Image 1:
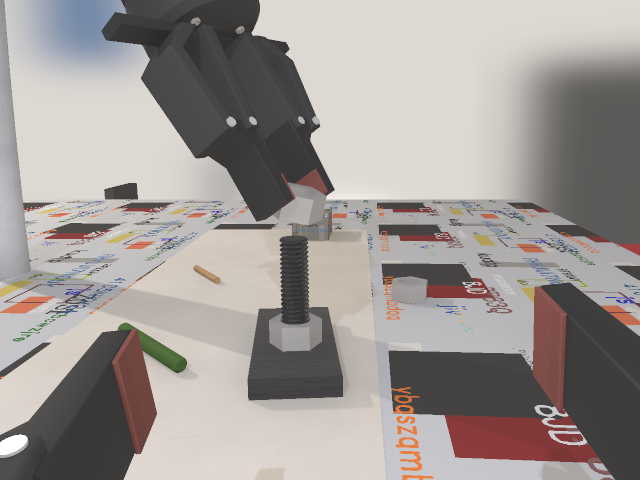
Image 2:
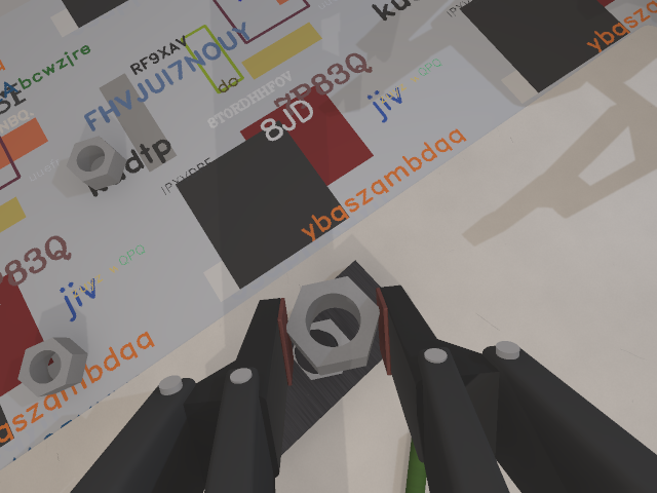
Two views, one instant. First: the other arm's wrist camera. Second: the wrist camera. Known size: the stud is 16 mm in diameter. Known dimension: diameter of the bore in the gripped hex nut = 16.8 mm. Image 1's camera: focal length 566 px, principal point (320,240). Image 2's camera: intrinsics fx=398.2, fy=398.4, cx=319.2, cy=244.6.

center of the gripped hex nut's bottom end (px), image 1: (293,215)
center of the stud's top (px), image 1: (293,238)
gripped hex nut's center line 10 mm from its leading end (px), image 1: (297,197)
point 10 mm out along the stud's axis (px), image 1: (293,219)
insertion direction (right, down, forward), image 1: [0.01, 0.98, 0.20]
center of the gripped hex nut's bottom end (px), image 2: (335,331)
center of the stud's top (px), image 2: (315,351)
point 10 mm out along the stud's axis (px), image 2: (314,351)
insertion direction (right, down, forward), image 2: [0.05, 0.24, 0.97]
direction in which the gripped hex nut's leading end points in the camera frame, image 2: [0.08, 0.47, 0.88]
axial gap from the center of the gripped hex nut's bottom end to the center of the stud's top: 14.0 mm
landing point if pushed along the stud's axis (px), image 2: (335,332)
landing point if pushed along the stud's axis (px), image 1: (294,241)
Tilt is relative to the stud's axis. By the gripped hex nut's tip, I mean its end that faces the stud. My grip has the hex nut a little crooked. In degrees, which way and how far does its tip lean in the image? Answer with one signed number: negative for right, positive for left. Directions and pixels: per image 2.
-2°
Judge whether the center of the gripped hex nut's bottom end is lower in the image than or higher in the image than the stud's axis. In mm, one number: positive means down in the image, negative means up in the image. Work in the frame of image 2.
-6.5
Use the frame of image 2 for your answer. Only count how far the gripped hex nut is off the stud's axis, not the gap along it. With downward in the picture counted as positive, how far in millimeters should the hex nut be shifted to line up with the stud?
+6.5 mm
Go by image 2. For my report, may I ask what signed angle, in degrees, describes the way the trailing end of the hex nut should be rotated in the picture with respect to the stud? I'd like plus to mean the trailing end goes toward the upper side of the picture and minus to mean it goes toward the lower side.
-15°
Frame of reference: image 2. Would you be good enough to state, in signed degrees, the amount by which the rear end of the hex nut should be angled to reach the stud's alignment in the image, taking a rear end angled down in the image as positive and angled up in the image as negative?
+15°
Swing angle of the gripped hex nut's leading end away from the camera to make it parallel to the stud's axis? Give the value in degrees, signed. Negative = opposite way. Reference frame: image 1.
-8
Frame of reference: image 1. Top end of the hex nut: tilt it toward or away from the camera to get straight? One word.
away
